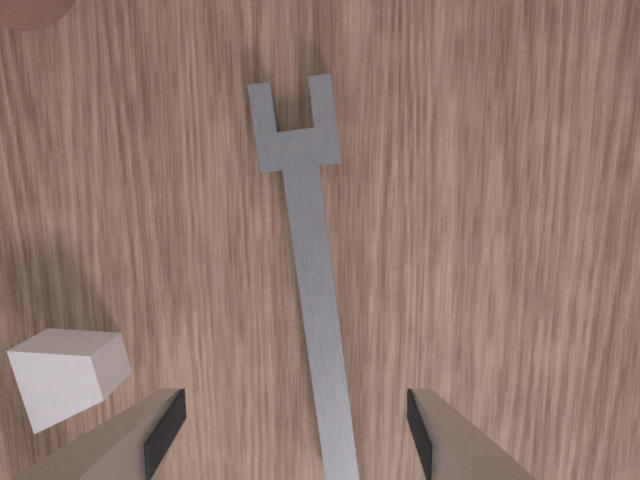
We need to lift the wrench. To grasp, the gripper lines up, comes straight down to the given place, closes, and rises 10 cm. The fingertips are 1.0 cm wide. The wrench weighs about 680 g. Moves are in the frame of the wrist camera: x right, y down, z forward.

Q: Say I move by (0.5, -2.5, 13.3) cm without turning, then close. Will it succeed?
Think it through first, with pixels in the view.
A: Open fingertips: (261, 281) and (372, 281)
Their height above the table: 1.5 cm
Way in: clear.
Between the pads: nothing. They close 0.2 cm short of it.
Answer: No.

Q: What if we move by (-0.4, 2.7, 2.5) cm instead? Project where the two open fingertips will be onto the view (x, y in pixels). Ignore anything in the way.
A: (196, 451) and (382, 451)

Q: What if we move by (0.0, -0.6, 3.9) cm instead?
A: (216, 352) and (387, 352)

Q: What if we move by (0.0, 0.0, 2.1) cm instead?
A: (203, 381) and (395, 381)
